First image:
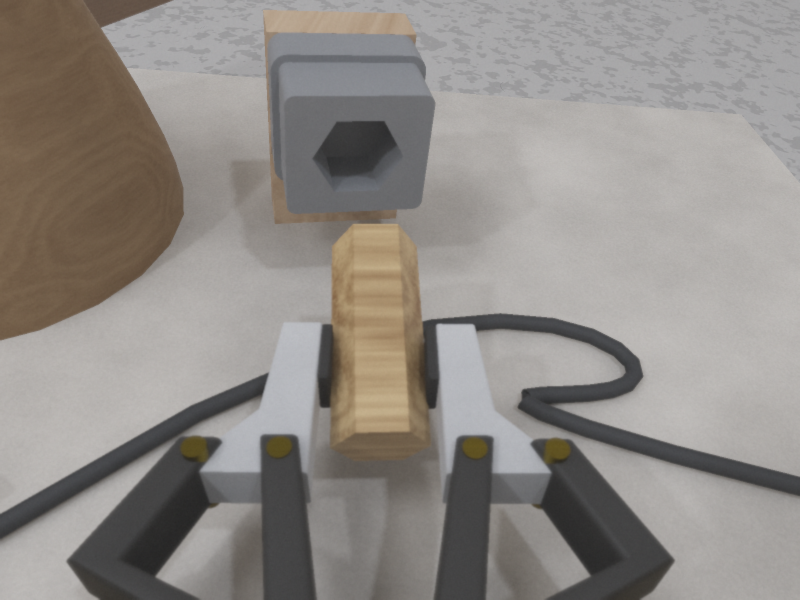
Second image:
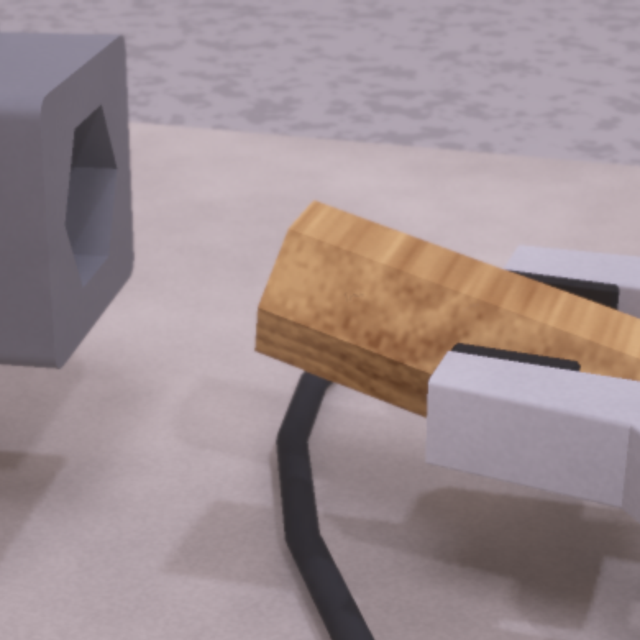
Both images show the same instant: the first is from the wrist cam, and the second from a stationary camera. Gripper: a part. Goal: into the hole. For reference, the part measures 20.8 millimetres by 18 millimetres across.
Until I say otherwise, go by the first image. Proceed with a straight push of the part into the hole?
Not yet. Swing the part's tail end 11 deg right and 13 deg to the near side, pivoting on its tip. Twist it 4 deg clockwise, as seen from its tail end. Move the part 2 mm right and 9 mm to the near side. Then guide it straight in.
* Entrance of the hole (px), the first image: (358, 157)
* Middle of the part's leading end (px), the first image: (374, 246)
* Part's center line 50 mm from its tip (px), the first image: (380, 444)
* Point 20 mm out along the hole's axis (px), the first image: (371, 202)
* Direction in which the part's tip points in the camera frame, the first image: [-0.05, -0.86, 0.51]
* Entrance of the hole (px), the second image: (92, 195)
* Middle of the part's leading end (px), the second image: (284, 275)
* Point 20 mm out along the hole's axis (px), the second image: (244, 202)
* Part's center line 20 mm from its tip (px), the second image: (430, 331)
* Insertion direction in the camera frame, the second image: [-0.97, -0.07, 0.23]
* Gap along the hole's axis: 25 mm
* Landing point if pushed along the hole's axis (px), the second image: (96, 264)
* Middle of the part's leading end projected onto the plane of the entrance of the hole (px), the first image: (358, 188)
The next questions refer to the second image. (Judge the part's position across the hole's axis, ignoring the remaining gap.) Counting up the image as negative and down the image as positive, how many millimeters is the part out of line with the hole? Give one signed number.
+9 mm
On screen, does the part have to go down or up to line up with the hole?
Up
